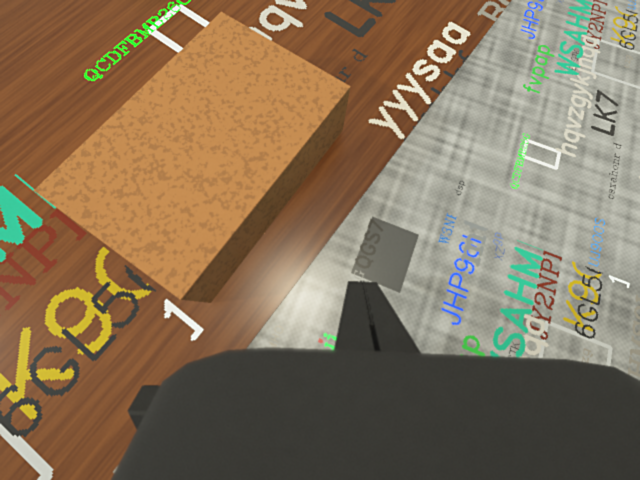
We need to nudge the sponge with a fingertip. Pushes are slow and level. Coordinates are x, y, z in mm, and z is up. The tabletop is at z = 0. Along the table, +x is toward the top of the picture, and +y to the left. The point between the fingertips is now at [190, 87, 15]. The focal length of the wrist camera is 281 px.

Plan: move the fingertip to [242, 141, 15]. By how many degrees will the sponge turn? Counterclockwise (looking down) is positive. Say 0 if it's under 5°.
0
